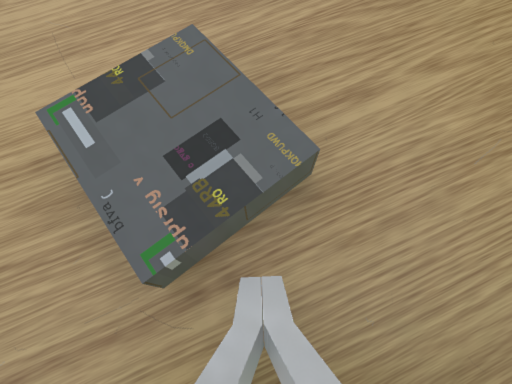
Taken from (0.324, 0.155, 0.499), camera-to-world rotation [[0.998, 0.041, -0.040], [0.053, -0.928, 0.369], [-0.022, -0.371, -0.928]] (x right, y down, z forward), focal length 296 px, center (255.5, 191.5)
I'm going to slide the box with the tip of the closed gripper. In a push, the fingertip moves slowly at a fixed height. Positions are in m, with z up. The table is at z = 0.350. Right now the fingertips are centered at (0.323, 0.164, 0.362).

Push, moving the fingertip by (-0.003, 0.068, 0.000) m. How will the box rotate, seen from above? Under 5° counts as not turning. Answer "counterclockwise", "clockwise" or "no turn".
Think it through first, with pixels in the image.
The push goes from (261, 287) to (262, 152).
In the image, it goes mostly up.
The center of mass is at (179, 144).
The push's line passes right of the center of mass.
Pushing up, right of the center of mass, turns it counterclockwise.
Answer: counterclockwise

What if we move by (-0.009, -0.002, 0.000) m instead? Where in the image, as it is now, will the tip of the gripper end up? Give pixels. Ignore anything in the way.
(240, 292)

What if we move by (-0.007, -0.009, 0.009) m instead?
(242, 309)
